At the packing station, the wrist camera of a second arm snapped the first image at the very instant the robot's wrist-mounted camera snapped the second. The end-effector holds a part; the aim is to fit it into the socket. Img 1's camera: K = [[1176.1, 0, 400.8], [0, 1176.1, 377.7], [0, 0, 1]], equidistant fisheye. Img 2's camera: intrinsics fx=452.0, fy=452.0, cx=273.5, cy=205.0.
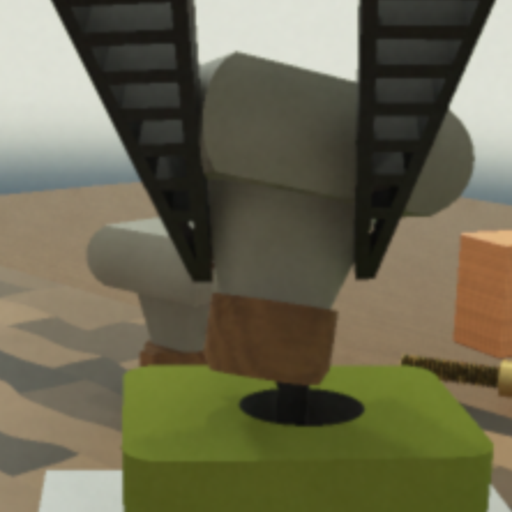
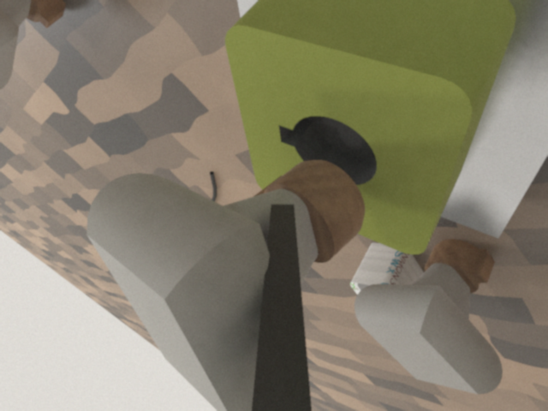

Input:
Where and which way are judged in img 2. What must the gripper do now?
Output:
Swing the part's rear end 15 deg to the right and 3 deg away from the viewer, pivoting on its leading end. Twist it 17 deg clockwise, as seen from its rear end. Shift the part 6 mm to the left and 6 mm toward the viewer. Then push it straight in.
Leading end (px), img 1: (264, 377)
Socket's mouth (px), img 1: (301, 406)
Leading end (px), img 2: (332, 194)
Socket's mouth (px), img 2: (332, 152)
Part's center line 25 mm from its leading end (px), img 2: (262, 253)
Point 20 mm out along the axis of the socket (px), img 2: (293, 212)
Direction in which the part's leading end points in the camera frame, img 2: [0.69, -0.55, 0.46]
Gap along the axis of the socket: 7 mm
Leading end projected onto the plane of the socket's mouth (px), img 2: (344, 175)
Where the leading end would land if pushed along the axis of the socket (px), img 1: (263, 411)
